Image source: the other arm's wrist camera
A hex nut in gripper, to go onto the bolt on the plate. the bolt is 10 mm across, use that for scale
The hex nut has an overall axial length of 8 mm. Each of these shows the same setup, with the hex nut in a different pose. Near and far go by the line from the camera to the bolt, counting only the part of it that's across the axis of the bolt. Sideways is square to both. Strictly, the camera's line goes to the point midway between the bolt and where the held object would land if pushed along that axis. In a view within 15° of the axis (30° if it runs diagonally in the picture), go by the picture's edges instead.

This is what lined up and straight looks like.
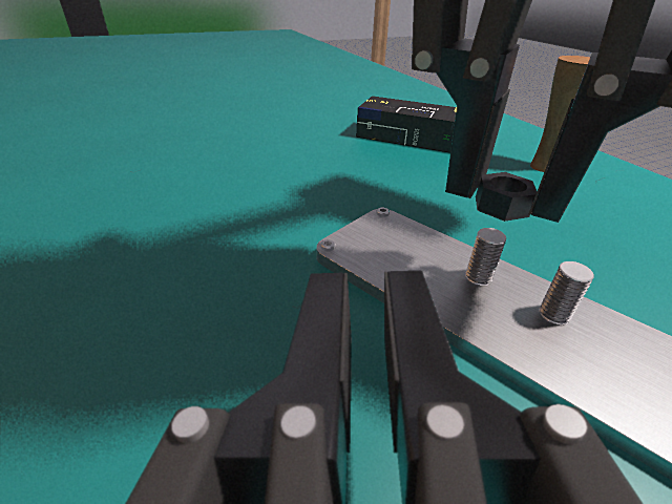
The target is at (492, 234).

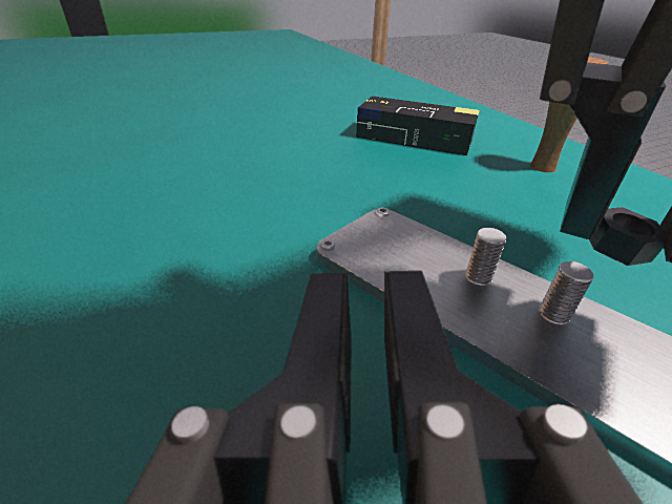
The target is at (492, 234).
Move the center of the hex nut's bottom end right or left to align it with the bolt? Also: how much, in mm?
34 mm left
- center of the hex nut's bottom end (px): (616, 246)
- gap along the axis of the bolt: 8 mm

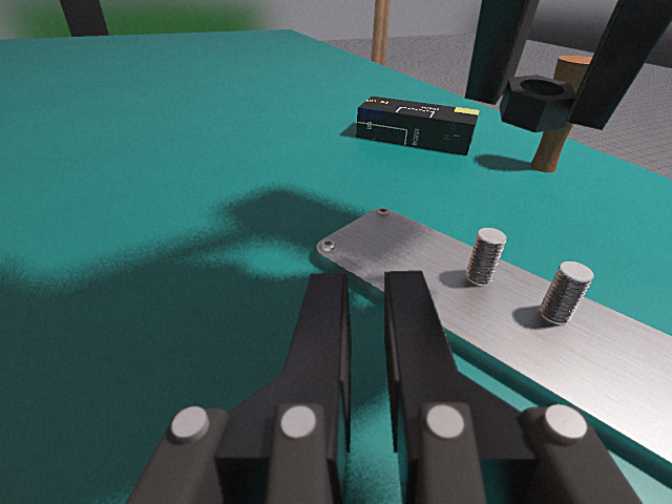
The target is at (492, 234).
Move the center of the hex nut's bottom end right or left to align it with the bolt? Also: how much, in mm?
0 mm
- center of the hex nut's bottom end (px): (529, 118)
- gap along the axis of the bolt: 41 mm

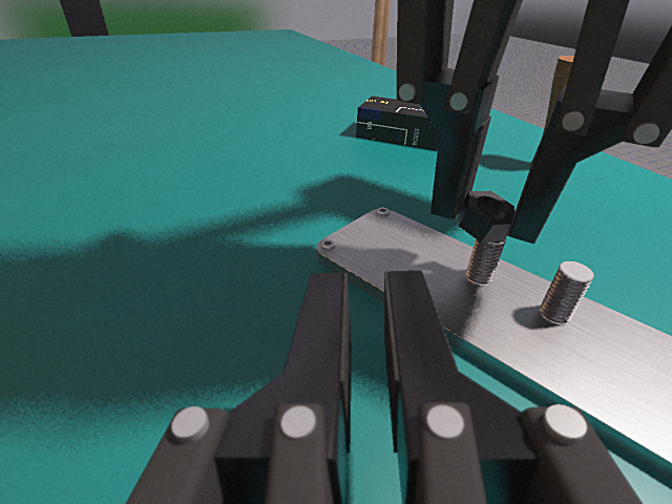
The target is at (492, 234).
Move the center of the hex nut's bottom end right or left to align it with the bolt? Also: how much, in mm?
5 mm right
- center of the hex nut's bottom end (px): (480, 225)
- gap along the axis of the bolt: 2 mm

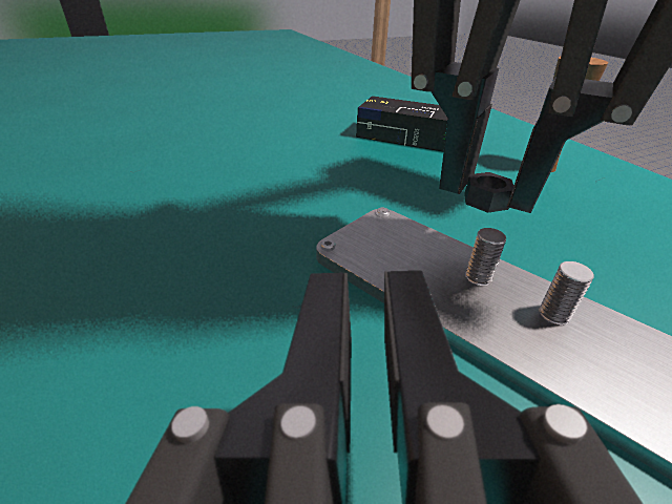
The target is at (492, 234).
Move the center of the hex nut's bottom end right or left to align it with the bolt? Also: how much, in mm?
6 mm right
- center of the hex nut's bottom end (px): (485, 201)
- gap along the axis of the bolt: 0 mm

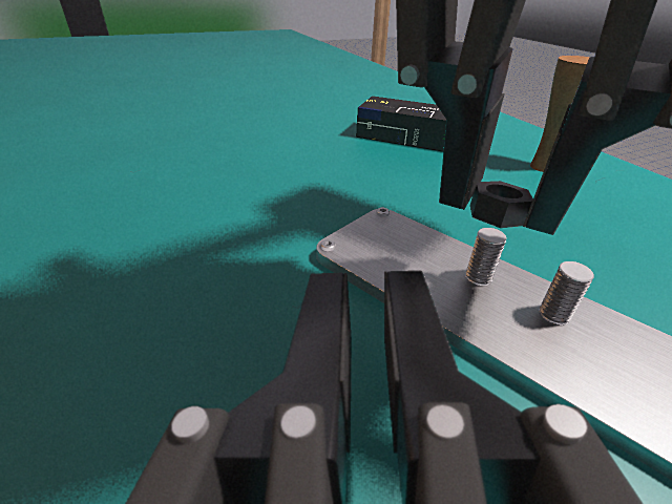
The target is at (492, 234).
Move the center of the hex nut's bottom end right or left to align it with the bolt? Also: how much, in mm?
1 mm right
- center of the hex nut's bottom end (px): (496, 215)
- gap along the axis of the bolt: 10 mm

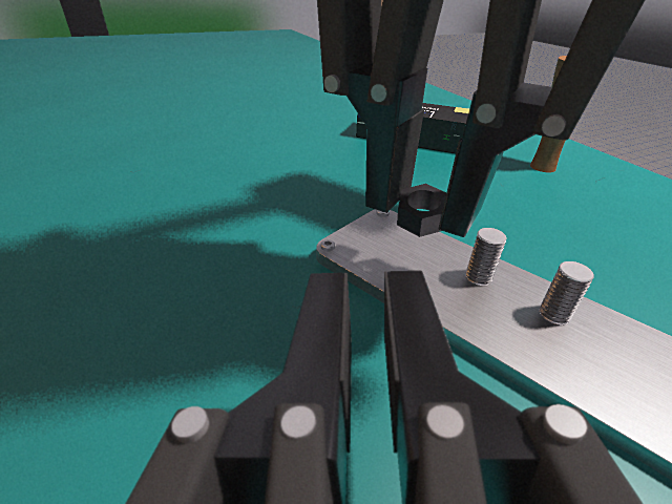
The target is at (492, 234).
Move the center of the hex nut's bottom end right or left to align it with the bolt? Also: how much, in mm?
24 mm right
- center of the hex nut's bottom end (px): (421, 219)
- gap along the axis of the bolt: 3 mm

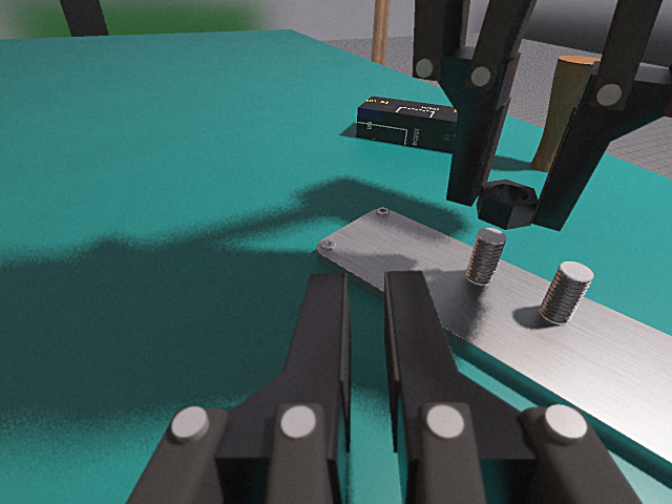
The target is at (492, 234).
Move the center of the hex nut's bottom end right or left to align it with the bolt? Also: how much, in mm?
1 mm left
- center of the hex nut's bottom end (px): (502, 215)
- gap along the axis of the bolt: 9 mm
